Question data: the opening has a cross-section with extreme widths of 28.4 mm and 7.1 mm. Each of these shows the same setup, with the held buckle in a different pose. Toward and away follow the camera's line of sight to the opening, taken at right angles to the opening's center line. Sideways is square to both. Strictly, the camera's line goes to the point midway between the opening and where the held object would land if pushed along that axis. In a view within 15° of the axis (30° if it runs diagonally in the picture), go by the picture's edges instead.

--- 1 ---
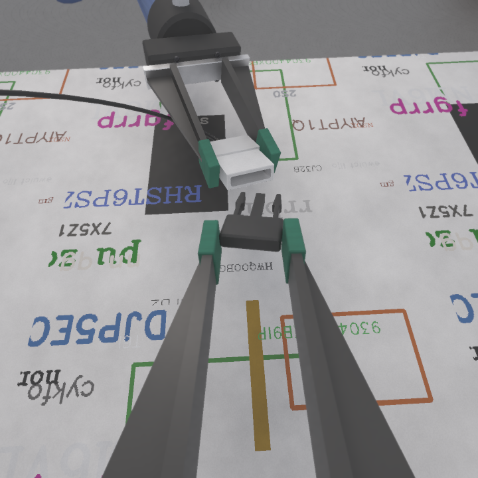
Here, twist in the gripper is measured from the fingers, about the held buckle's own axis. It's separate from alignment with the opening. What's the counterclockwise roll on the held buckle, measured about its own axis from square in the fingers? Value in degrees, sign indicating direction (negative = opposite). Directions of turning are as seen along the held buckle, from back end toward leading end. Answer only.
0
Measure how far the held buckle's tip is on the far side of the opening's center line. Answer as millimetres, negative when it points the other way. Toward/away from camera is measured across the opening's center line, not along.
2.4
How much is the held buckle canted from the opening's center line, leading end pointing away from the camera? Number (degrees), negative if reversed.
20
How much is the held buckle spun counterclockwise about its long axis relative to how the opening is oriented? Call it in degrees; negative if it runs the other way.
0
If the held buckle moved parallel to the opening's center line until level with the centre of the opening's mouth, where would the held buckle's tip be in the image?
[249, 183]

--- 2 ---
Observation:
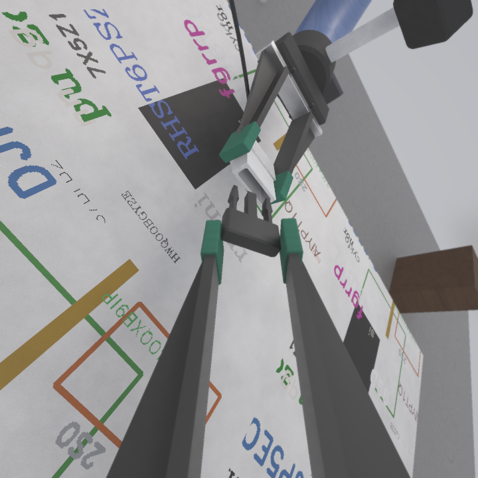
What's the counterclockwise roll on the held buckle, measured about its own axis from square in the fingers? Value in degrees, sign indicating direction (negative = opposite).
-26
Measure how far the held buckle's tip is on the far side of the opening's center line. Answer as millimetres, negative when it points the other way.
0.3
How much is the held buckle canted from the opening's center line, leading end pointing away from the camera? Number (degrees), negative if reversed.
0
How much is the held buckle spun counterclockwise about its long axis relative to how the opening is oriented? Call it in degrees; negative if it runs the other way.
30
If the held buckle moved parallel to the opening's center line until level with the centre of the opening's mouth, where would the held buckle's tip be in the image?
[250, 187]

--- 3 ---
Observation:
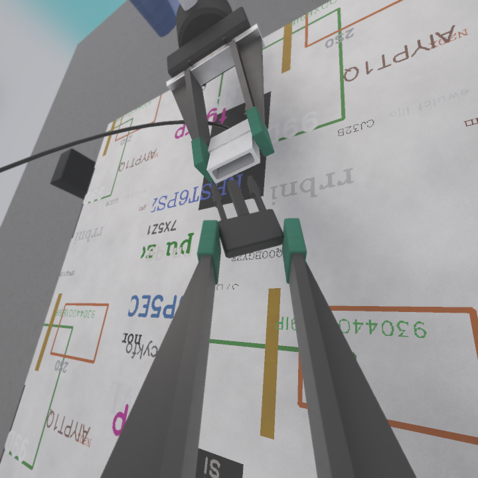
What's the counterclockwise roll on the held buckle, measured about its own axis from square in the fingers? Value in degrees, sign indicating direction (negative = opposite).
-3
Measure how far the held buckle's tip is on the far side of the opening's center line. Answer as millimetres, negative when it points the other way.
0.0
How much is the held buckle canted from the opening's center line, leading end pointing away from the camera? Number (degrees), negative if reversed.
-17
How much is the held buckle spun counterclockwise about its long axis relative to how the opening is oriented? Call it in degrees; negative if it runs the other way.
-25
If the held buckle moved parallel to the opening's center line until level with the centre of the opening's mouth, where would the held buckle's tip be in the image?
[233, 166]

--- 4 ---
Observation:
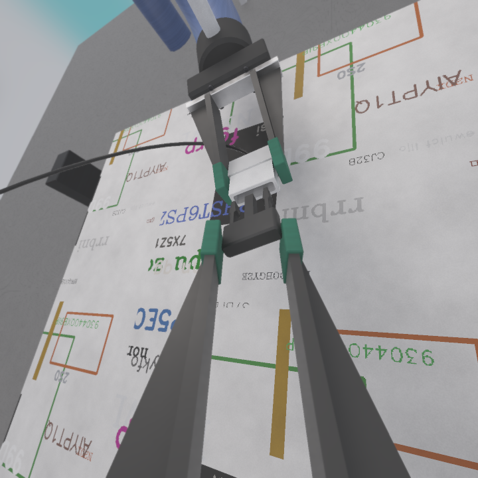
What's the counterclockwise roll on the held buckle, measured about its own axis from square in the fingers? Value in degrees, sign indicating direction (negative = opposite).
24
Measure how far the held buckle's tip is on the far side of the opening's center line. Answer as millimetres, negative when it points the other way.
-4.6
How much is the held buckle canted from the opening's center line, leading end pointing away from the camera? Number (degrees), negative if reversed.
2
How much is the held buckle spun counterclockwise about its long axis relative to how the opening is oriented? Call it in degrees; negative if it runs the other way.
2
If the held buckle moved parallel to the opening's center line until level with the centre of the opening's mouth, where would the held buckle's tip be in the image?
[250, 187]

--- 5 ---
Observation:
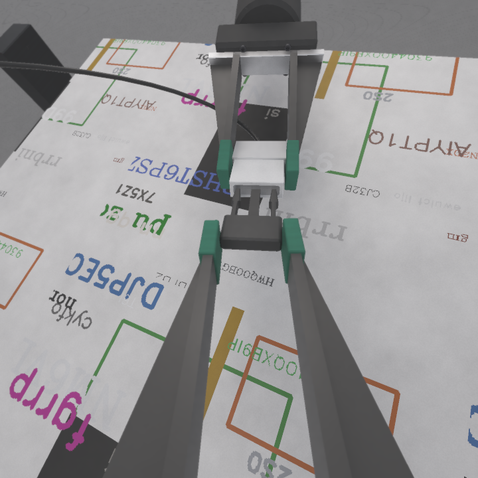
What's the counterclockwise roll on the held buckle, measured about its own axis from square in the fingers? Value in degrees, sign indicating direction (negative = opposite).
0
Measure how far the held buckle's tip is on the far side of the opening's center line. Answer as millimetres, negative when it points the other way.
0.0
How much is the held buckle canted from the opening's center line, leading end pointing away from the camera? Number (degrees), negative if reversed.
0
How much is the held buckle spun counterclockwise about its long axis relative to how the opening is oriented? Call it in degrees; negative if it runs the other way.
0
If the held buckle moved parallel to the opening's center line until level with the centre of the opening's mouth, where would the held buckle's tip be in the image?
[256, 190]

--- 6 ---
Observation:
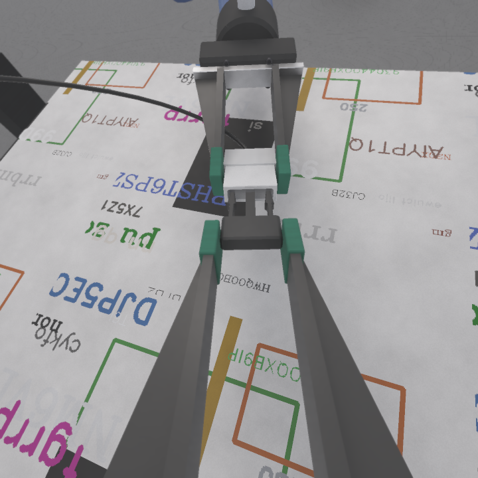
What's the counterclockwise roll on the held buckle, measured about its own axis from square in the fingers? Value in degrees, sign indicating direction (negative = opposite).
0
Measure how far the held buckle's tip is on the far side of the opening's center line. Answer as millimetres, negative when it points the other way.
0.0
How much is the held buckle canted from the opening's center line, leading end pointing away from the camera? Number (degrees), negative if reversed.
0
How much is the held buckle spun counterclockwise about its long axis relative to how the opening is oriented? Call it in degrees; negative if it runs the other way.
0
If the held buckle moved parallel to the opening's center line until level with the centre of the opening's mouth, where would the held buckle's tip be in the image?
[250, 194]

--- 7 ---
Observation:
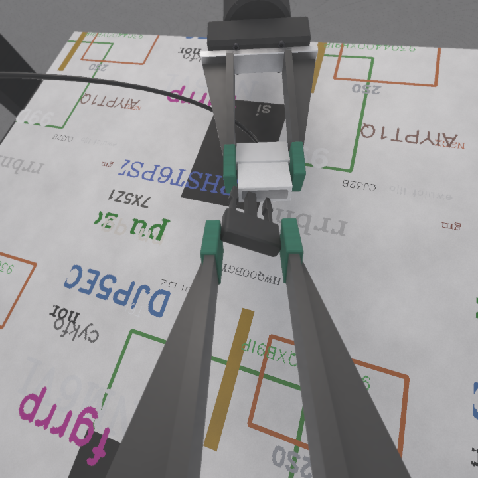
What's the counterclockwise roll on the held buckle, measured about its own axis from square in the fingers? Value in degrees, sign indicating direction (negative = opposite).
-24
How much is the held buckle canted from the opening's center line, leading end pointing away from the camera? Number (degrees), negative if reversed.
6
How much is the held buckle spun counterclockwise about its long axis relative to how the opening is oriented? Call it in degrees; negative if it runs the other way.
-24
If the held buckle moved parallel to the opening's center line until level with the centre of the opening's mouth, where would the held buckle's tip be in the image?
[250, 194]

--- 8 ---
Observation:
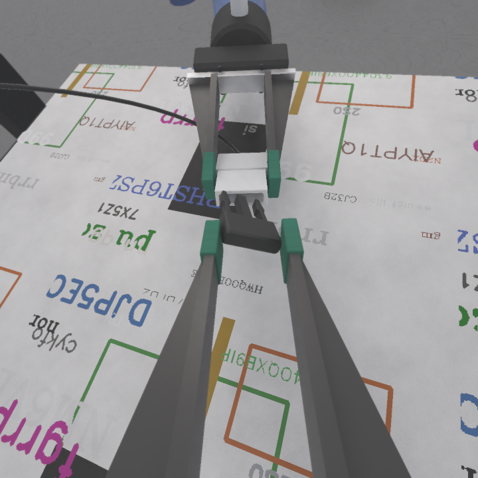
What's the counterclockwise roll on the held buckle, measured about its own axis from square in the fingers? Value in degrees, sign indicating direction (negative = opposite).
-23
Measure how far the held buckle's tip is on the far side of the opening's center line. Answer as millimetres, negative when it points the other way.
-2.0
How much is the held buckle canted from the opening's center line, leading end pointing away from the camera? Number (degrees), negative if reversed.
4
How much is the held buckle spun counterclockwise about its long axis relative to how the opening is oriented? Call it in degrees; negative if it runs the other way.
-23
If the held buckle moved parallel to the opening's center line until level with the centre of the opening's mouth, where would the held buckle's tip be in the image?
[239, 195]
